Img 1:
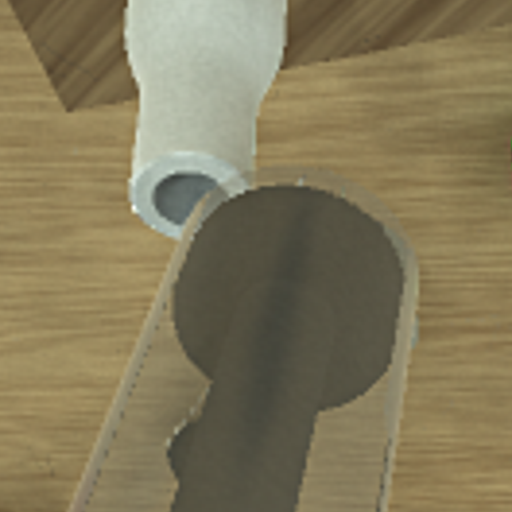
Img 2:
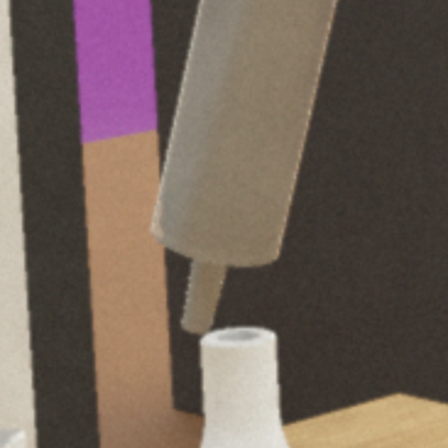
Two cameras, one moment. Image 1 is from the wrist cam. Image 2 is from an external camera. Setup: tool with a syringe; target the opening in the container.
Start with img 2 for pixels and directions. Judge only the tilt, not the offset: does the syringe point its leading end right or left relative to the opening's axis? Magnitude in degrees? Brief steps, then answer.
Leading end at (195,328)
50 mm back along its center line: (257,52)
If it were straight, that would be at (179,37)
The difference has a component of 76.5 px right
At about 6.08 px/mm, that's 76.5 / 6.08 = 12.6 mm
Its rear end leans asin(12.6 / 50) = 15° that way, so its leading end points left
Answer: Left, 15°

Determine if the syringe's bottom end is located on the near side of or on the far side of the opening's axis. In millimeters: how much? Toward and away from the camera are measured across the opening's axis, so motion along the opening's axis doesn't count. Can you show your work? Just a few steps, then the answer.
Img 2: leading end at (195,328), opening at (237,336)
Img 1: leading end at (321,189), opening at (190,200)
Let g be the gap along the axis, d the offset away from img 2's camera, and s the offset to the right in img 2
s ≈ -7.1 mm
In img 2 it looks 1.9 mm out along the axis: 0.97 g + 0.23 d = 1.9
In img 1 it looks 12.4 mm across the axis (right is positive): -0.47 d - 0.88 s = 12.4
Solving: g = 5.1 mm, d = -13.1 mm
Answer: Near side, 13.1 mm

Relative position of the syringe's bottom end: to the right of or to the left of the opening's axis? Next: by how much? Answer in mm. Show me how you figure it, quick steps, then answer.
Leading end at (195,328), opening at (237,336)
Gap along the axis ≈ 5.1 mm
Pushed straight in, it lands at (197,357)
Its miss has a component of 41.7 px left
Scale that way ≈ 5.9 px/mm
Offset = 41.7 / 5.9 = 7.1 mm
Answer: Left, 7.1 mm

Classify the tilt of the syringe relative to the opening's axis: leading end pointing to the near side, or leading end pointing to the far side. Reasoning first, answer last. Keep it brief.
If it were straight, the syringe would be seen about 77° from end-on
It's seen about 69° from end-on
Its rear end leans 77 - 69 = 8° to the near side, so its leading end points to the far side
Answer: Far side

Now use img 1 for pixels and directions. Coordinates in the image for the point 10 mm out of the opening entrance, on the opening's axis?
(184,272)

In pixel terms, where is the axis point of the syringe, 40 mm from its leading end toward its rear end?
(252,442)

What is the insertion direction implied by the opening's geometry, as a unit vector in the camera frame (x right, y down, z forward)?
[-0.01, -0.81, 0.58]

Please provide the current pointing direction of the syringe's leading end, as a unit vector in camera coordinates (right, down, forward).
[0.11, -0.63, 0.77]

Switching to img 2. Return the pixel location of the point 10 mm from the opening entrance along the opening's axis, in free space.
(234,280)

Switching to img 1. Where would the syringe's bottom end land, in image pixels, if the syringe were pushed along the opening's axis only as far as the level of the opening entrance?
(321,153)
